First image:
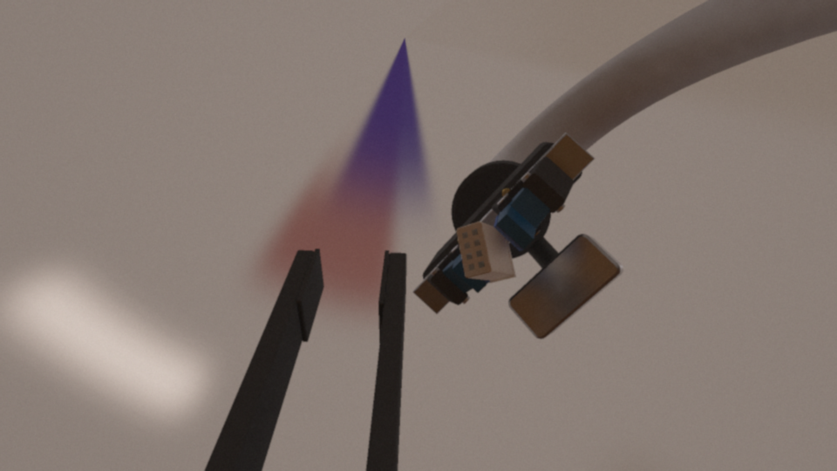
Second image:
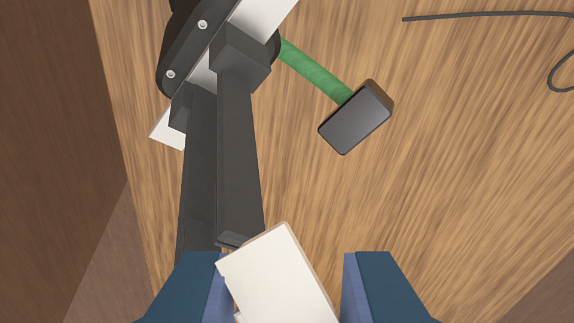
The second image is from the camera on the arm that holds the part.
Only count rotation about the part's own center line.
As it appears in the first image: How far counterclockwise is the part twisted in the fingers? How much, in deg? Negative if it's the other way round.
-29

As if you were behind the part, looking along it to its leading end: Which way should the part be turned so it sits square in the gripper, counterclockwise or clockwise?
clockwise

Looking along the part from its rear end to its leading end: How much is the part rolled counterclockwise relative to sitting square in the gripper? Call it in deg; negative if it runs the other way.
+29

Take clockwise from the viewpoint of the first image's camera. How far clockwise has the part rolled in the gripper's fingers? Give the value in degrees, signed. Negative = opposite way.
+29
